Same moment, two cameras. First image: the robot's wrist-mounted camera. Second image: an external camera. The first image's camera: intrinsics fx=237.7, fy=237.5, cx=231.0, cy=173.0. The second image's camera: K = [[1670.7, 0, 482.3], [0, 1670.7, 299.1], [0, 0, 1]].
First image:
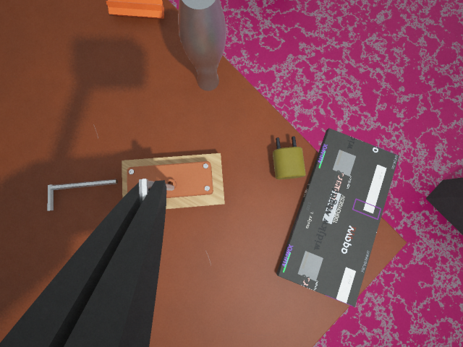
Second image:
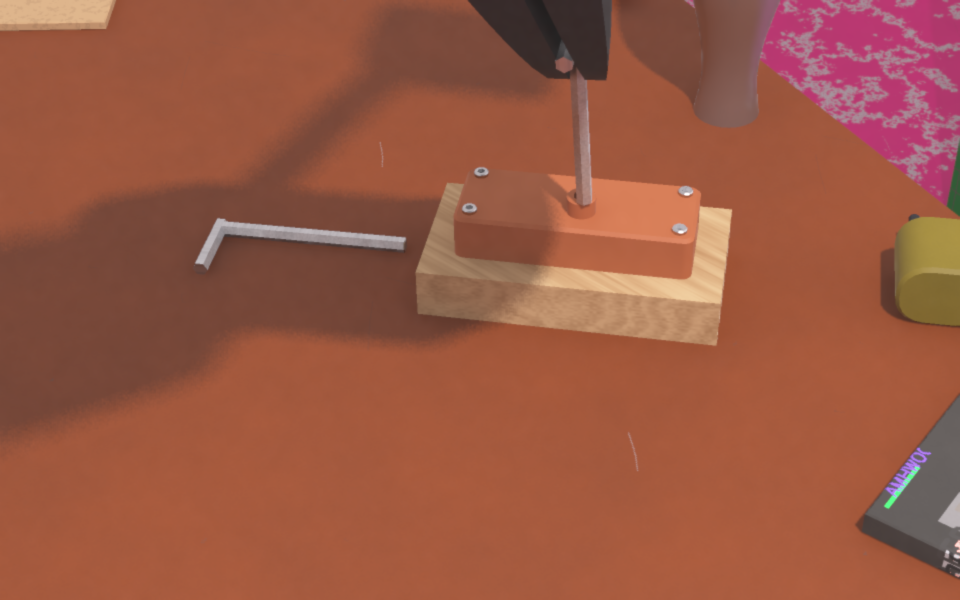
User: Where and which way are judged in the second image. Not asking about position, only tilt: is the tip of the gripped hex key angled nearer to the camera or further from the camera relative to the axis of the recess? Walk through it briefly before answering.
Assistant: Tip at (584, 201)
50 mm back along its center line: (578, 83)
If it were straight, that would be at (587, 80)
The difference has a component of 3.0 px nearer to the camera
At about 1.57 px/mm, that's 3.0 / 1.57 = 1.9 mm
Its rear end leans asin(1.9 / 50) = 2° that way, so its tip points further from the camera
=> Further
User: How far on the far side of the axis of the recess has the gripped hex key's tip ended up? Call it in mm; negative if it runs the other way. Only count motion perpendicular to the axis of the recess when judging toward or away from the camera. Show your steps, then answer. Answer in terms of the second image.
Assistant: The second image: tip at (584, 201), recess at (581, 195)
The first image: tip at (171, 187), recess at (170, 184)
Let g be the gap along the axis, d the offset away from the second image's camera, and s the offset to the right in the second image
s ≈ 1.1 mm
In the second image it looks -2.0 mm out along the axis: 0.81 g + 0.58 d = -2.0
In the first image it looks 2.4 mm across the axis (down is positive): -0.8 d - 0.6 s = 2.4
Solving: g = 0.3 mm, d = -3.8 mm
=> -3.8
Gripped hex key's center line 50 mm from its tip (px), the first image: (155, 185)
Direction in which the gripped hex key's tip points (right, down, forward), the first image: [0.01, 0.10, 1.00]
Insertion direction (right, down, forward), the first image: [-0.04, 0.15, 0.99]
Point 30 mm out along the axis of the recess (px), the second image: (583, 124)
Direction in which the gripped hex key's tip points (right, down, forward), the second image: [0.08, 0.75, 0.65]
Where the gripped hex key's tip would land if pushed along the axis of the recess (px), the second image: (584, 202)
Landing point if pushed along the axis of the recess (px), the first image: (172, 187)
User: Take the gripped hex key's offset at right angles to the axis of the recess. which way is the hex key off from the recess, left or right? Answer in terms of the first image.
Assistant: right
